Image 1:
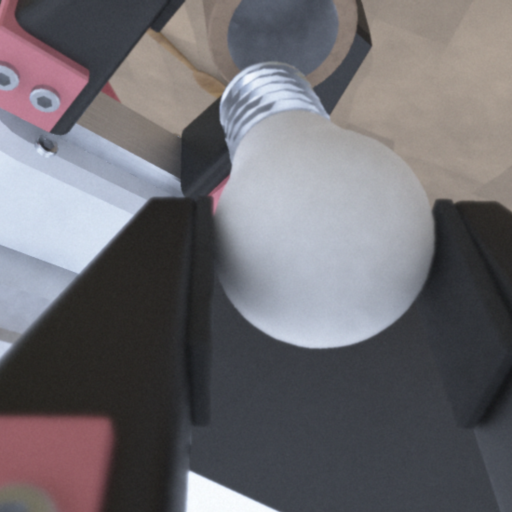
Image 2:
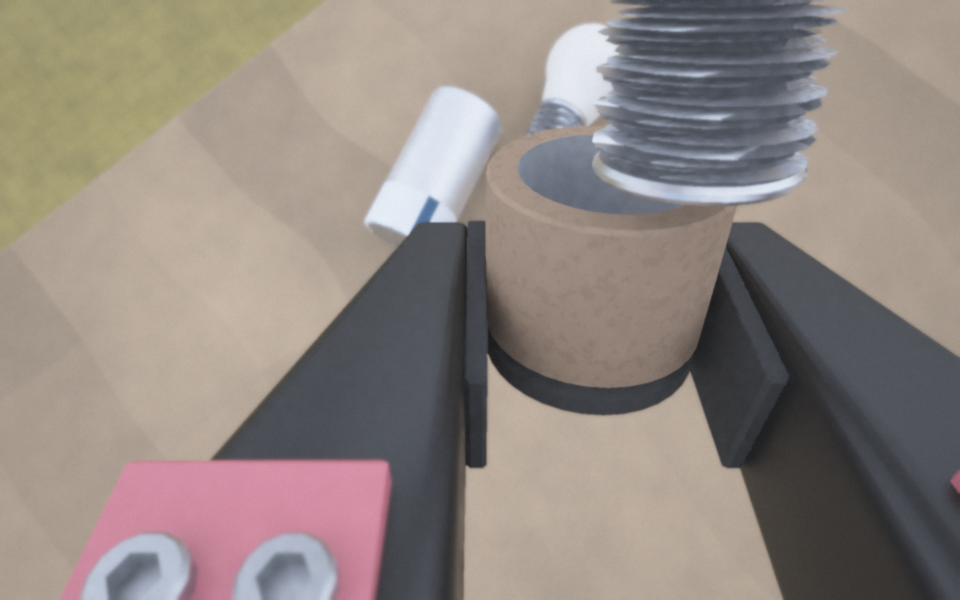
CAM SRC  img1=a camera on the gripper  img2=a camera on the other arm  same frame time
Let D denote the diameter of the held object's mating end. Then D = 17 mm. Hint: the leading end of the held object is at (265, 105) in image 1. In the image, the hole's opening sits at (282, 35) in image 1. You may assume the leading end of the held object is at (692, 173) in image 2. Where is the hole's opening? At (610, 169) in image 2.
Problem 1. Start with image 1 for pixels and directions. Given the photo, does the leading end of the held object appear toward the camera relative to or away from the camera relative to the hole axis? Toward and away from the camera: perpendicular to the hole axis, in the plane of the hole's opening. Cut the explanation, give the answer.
Away
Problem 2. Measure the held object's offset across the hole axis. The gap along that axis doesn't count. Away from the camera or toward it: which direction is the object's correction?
Toward the camera.
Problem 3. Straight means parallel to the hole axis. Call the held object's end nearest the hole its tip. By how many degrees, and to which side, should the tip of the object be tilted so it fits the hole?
5° to the right
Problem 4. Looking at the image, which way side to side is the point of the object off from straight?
Left
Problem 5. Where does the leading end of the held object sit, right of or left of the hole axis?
Left
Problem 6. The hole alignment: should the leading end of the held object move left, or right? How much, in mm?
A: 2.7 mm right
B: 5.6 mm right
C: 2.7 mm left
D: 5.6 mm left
B
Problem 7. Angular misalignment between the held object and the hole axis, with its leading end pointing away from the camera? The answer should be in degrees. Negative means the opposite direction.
6
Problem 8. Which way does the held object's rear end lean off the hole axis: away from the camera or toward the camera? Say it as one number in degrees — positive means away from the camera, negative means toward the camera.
-6
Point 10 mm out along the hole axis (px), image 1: (292, 70)
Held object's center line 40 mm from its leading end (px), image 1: (329, 264)
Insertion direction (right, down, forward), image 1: [-0.09, -0.80, 0.59]
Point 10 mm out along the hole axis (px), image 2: (624, 65)
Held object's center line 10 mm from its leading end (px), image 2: (711, 41)
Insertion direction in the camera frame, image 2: [0.00, 0.80, 0.60]
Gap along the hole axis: 4.1 mm
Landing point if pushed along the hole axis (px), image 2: (682, 217)
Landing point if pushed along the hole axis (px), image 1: (262, 90)
